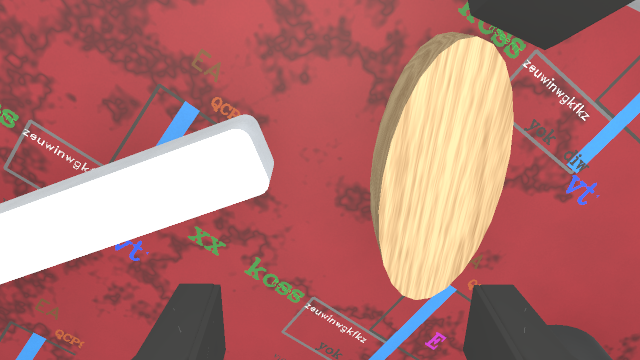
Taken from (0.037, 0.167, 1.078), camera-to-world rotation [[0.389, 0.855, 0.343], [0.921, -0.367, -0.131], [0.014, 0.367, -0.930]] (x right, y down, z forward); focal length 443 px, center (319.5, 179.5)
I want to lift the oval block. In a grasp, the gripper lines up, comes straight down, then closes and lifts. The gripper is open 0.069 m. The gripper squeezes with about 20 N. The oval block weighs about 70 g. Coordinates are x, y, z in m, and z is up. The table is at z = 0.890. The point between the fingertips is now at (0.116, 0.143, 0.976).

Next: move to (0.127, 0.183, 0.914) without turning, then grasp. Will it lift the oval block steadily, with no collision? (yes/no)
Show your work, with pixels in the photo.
Open fingertips: (350, 205) and (518, 206)
Their height above the table: 0.024 m
Way in: clear.
The fingers overlap it by 0.005 m from their tips.
Width at the pads: 0.047 m
Once gripped, the pads press on it head-on.
Weight: about 70 g
Center of mass: (433, 170), 0.012 m horizontally from the middle of where it's gripped
The pads can hold that.
Answer: yes

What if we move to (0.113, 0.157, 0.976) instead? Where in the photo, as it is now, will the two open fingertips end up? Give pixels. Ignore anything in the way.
(262, 291) and (511, 292)
